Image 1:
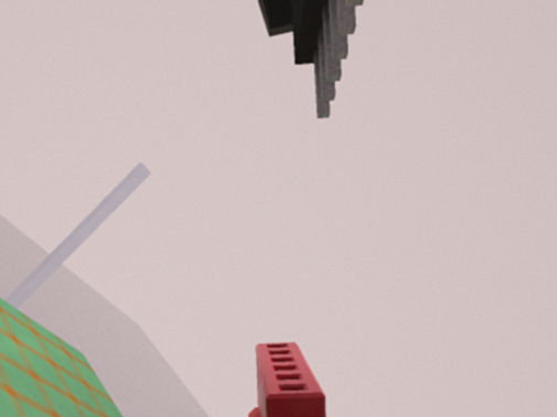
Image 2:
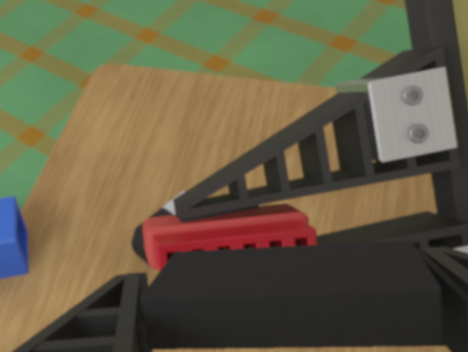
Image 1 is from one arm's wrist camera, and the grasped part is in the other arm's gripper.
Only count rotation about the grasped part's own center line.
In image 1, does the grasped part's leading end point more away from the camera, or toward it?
toward
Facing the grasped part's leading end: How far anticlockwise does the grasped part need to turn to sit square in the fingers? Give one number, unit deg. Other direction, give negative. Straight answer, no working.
0
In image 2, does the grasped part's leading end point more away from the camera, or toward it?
away
